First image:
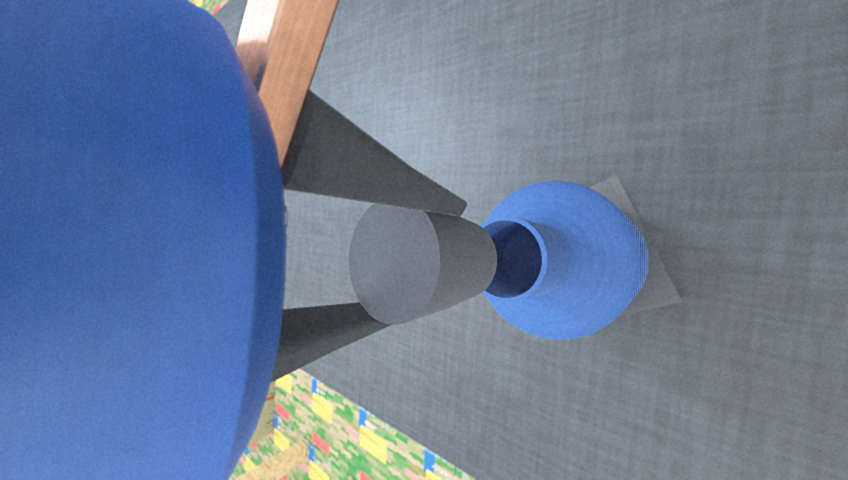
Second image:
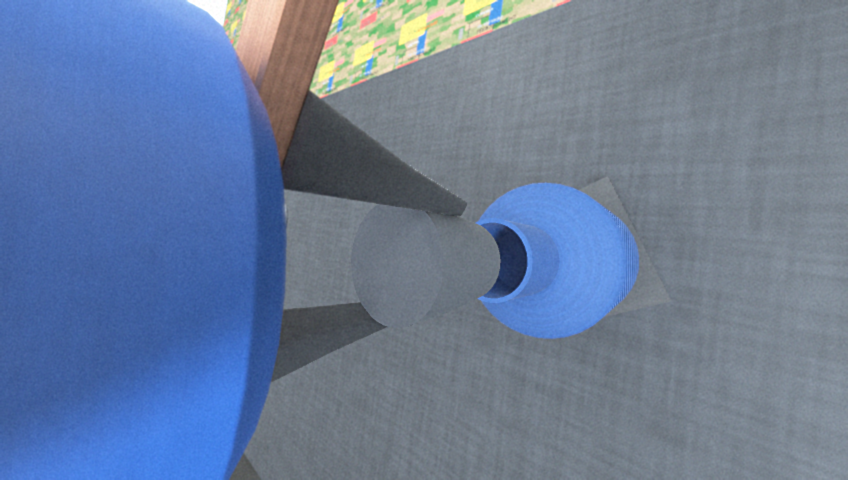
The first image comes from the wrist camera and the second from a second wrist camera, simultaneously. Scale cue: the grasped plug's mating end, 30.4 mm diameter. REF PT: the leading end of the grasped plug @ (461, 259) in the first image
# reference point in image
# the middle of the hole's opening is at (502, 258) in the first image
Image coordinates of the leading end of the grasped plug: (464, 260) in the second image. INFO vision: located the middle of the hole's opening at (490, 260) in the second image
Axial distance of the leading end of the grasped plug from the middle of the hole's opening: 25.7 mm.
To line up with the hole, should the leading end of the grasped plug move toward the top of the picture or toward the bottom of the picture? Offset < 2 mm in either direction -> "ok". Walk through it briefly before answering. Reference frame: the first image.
Leading end at (461, 259), hole at (502, 258)
Gap along the axis ≈ 25.7 mm
Pushed straight in, it lands at (495, 259)
Its miss has a component of 0.2 px toward the bottom of the picture
Scale that way ≈ 2.49 px/mm
Offset = 0.2 / 2.49 = 0.1 mm
Final answer: ok
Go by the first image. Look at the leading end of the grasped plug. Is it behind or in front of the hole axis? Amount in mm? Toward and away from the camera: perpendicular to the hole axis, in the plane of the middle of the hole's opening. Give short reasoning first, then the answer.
The first image: leading end at (461, 259), hole at (502, 258)
The second image: leading end at (464, 260), hole at (490, 260)
Let g be the gap along the axis, d the offset away from the first image's camera, and s the offset downward in the first image
s ≈ 0.1 mm
In the first image it looks 13.7 mm out along the axis: 0.42 g + 0.91 d = 13.7
In the second image it looks 8.8 mm out along the axis: 0.45 g - 0.89 d - 0.01 s = 8.8
Solving: g = 25.8 mm, d = 3.2 mm
Final answer: behind, 3.2 mm
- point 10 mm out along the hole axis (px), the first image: (491, 258)
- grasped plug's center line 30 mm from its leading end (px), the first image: (400, 259)
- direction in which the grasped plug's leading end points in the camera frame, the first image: [0.62, 0.06, 0.79]
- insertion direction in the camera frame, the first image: [0.62, 0.06, 0.79]
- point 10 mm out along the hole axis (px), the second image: (478, 260)
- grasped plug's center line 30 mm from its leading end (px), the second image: (403, 261)
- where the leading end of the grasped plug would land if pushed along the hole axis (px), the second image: (497, 259)
